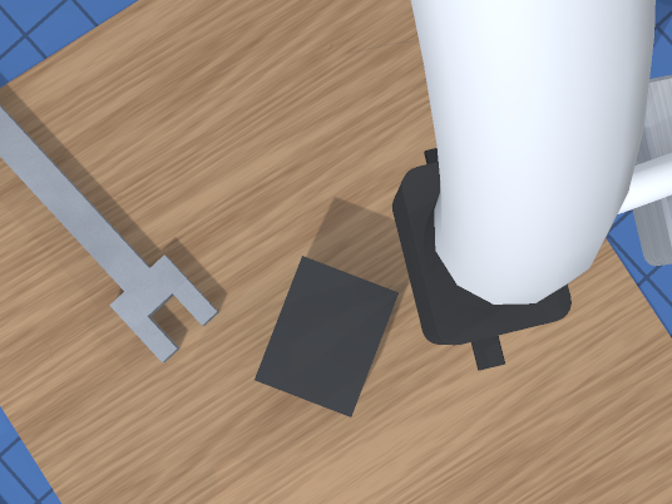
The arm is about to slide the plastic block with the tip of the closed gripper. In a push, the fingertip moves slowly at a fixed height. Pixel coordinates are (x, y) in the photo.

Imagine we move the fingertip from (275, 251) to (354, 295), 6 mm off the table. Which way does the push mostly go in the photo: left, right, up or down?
right

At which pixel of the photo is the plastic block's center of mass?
(326, 336)

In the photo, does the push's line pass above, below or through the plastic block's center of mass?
Above it

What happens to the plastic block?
It slides, and turns clockwise by about 45° (seen from above).
